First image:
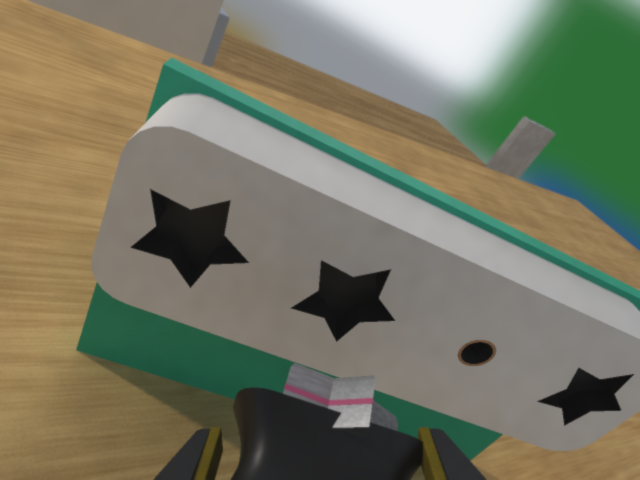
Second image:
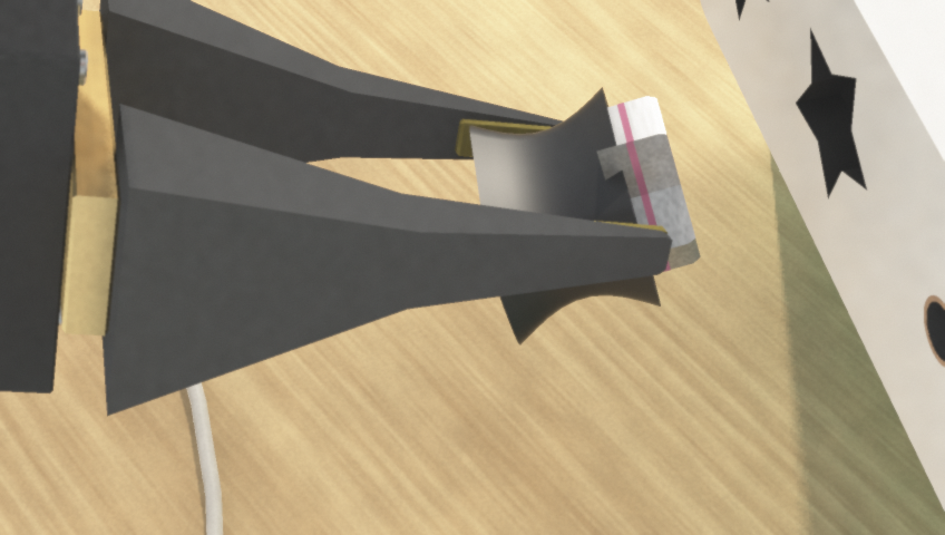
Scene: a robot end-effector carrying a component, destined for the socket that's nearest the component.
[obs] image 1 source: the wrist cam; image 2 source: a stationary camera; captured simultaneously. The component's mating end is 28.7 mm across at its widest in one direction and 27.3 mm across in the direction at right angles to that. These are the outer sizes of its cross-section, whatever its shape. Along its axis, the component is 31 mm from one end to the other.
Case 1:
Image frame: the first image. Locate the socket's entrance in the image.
(346, 301)
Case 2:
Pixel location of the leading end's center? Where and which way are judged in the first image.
(335, 396)
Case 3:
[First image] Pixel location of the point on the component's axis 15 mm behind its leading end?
(322, 464)
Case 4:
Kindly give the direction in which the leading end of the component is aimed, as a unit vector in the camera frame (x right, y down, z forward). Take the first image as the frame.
[0.21, -0.67, 0.71]
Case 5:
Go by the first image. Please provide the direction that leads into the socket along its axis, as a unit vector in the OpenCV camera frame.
[0.00, -0.55, 0.83]
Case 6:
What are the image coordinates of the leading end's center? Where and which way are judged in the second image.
(679, 180)
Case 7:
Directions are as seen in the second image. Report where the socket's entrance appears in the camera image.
(830, 119)
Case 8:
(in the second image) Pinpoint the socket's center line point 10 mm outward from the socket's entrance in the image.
(771, 132)
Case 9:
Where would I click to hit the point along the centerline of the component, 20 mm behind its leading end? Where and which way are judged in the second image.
(560, 213)
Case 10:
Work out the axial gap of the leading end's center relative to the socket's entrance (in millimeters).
24.9 mm
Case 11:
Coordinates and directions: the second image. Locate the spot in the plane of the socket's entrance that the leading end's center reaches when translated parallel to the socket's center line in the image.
(823, 149)
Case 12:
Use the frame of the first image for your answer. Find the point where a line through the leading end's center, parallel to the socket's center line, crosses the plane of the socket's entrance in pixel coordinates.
(333, 319)
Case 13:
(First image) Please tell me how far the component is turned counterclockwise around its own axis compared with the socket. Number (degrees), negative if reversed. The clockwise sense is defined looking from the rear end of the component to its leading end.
12
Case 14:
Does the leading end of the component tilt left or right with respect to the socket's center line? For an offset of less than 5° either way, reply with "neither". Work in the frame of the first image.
right
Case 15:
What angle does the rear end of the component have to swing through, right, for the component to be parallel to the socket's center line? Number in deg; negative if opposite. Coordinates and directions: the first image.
13
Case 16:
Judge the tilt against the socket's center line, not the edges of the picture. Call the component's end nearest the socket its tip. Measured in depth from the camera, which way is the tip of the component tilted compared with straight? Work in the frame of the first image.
Toward the camera
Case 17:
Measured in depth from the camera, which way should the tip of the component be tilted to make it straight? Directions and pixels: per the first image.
Away from the camera
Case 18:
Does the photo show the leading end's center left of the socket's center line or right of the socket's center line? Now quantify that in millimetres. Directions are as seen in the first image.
left, 4.0 mm
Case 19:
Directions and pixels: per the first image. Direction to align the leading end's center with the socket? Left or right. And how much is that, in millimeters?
right, 4.0 mm
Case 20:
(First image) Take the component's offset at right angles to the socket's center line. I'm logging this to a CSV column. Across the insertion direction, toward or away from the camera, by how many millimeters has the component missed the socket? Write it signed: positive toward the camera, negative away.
-6.3
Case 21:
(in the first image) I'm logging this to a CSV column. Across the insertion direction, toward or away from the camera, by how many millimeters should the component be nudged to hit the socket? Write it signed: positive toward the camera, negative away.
6.3
